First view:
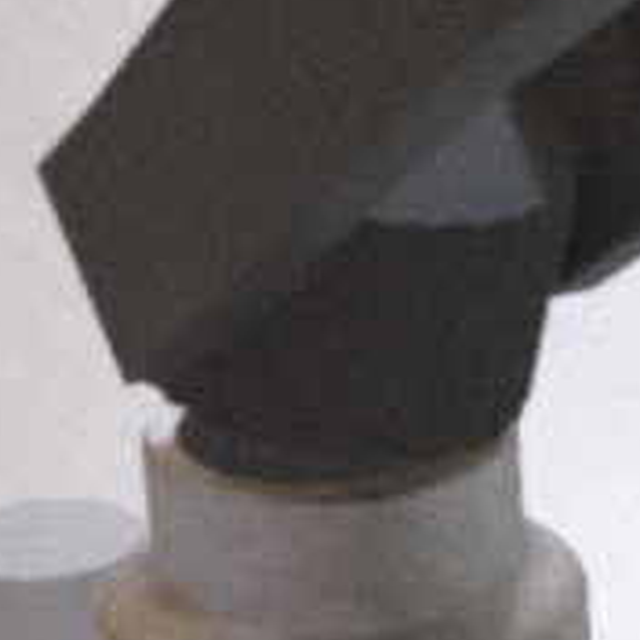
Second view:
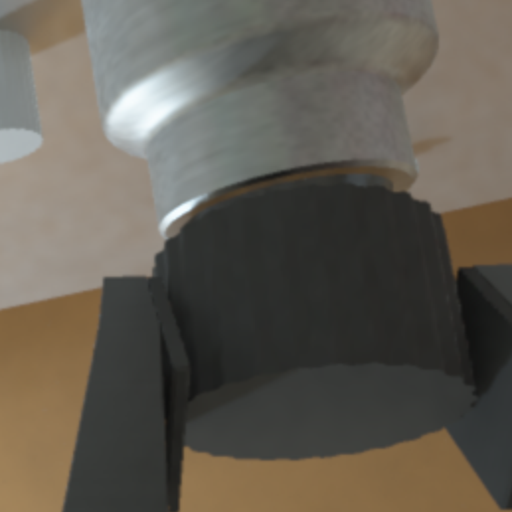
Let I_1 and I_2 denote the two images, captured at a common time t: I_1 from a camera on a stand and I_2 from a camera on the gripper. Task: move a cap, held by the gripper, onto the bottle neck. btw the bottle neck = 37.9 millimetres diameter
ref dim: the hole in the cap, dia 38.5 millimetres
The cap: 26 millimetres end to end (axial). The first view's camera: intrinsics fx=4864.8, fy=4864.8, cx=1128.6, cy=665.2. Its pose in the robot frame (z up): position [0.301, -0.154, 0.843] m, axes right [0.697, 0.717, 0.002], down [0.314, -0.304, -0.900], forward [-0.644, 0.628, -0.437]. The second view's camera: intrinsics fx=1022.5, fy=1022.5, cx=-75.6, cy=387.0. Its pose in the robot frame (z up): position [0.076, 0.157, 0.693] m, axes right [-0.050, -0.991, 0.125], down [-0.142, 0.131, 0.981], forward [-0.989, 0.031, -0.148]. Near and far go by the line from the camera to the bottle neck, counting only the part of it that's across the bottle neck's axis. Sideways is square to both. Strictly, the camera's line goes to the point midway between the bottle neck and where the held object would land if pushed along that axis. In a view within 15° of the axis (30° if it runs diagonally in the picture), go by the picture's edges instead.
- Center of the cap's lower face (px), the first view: (323, 354)
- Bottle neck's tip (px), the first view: (330, 422)
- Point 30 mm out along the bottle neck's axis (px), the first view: (309, 140)
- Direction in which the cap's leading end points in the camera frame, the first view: [-0.24, 0.84, 0.49]
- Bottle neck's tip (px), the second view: (284, 211)
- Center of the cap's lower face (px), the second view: (292, 257)
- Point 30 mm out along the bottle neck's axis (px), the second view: (319, 403)
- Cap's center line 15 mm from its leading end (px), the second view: (304, 347)
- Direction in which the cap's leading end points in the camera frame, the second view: [0.01, -0.93, 0.36]
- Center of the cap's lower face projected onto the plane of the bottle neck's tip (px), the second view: (283, 211)
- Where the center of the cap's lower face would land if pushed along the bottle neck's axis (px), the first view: (328, 422)
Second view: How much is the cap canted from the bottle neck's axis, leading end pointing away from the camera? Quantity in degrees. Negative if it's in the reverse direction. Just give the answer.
14
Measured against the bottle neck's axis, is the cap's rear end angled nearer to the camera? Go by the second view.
Yes
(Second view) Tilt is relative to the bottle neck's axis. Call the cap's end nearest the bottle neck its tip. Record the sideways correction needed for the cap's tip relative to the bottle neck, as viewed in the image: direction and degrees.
Left, 2°
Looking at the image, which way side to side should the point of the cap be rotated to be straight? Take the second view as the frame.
Left
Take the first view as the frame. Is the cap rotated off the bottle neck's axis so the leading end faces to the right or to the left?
Left
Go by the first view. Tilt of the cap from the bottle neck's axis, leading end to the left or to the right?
Left
